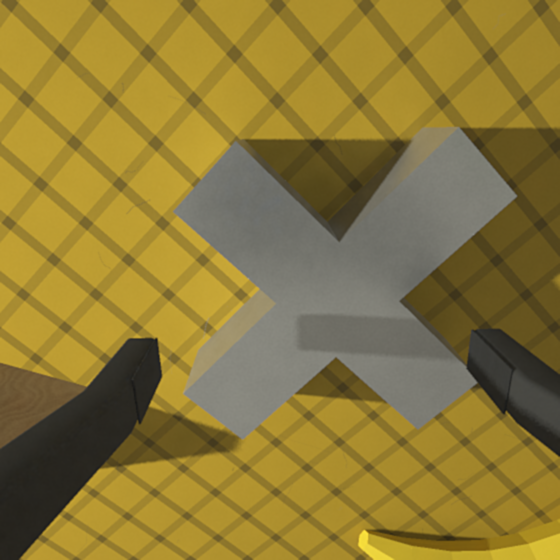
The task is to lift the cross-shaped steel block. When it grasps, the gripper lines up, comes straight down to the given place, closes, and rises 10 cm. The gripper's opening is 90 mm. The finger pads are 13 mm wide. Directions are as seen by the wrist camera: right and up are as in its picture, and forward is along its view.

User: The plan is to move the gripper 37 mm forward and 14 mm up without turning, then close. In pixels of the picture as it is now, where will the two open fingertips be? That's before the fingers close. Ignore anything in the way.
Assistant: [187, 301] and [425, 295]

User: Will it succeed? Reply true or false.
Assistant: true

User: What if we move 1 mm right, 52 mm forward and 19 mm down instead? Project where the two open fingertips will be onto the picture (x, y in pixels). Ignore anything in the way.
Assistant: [197, 379] and [415, 374]

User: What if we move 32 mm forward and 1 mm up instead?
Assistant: [184, 339] and [430, 332]
